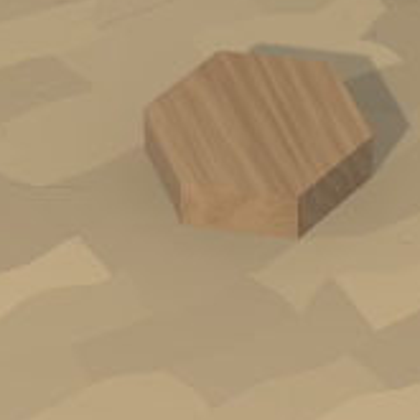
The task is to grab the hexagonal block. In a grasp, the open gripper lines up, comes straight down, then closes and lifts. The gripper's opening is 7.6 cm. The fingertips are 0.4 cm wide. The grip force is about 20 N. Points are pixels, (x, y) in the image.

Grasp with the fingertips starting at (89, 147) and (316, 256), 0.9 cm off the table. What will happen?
It slips out as the fingers close.
